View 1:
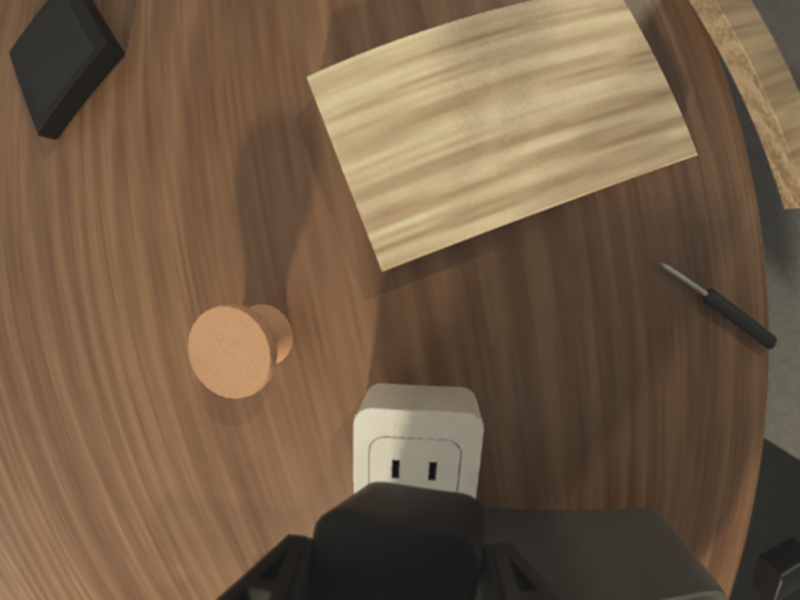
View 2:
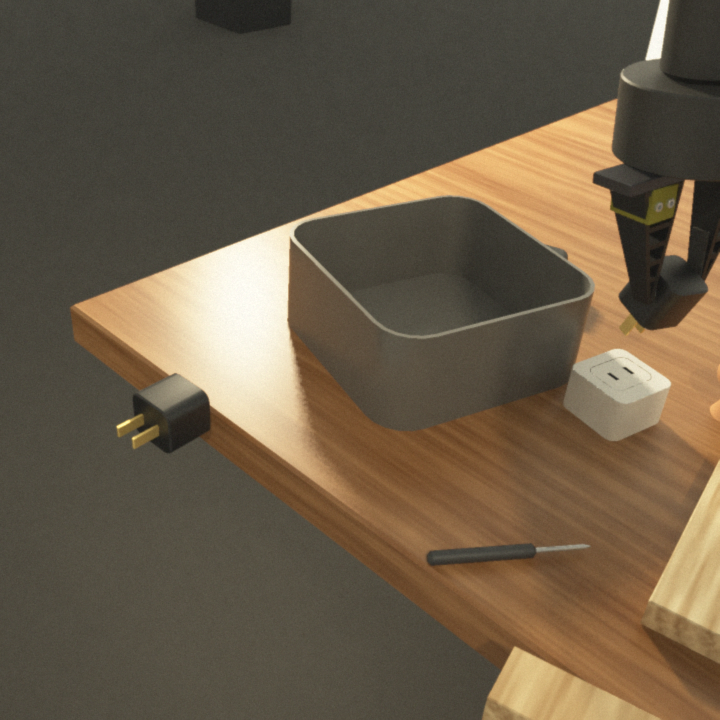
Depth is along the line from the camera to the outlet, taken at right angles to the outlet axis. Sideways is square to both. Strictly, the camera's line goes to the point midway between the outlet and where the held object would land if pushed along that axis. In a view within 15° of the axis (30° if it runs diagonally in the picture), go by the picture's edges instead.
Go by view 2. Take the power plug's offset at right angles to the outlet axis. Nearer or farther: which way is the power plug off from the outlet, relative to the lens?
Nearer
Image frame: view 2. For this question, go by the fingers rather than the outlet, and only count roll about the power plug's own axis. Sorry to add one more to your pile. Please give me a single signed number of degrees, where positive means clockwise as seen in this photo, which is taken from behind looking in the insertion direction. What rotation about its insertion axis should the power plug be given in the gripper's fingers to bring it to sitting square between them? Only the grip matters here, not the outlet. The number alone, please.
-5
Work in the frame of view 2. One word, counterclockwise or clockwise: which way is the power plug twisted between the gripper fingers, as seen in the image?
clockwise
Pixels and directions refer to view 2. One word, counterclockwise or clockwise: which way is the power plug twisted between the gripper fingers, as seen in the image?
clockwise
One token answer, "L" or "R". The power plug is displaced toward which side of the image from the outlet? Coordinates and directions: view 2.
L
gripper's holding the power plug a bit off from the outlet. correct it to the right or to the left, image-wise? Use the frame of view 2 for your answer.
to the right
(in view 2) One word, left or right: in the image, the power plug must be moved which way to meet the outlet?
right
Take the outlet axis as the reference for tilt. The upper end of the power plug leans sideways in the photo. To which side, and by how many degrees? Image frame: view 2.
Right, 20°
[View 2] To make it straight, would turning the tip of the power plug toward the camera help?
Yes
